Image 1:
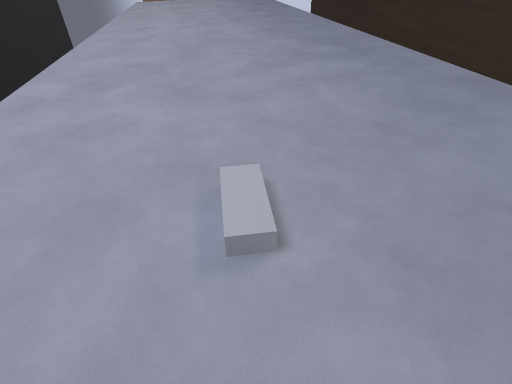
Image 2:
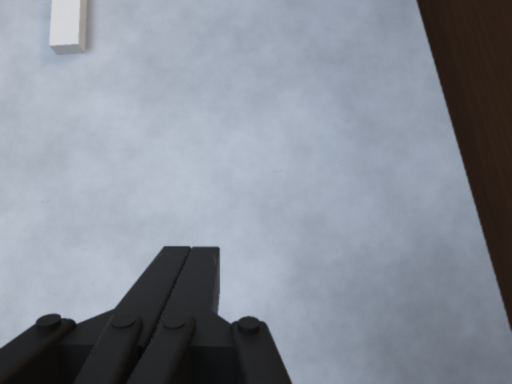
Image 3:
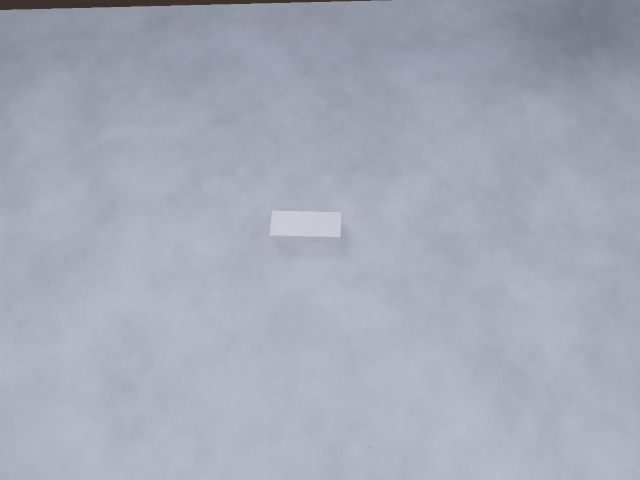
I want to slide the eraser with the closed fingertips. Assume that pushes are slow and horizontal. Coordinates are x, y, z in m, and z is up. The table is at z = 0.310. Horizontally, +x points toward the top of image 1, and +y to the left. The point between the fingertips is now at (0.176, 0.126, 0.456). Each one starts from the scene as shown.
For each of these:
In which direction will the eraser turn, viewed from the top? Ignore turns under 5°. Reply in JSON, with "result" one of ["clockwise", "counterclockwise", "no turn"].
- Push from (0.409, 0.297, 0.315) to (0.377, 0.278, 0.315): {"result": "no turn"}
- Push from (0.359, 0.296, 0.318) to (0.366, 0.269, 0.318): {"result": "counterclockwise"}
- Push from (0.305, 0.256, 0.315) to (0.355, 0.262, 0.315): {"result": "no turn"}
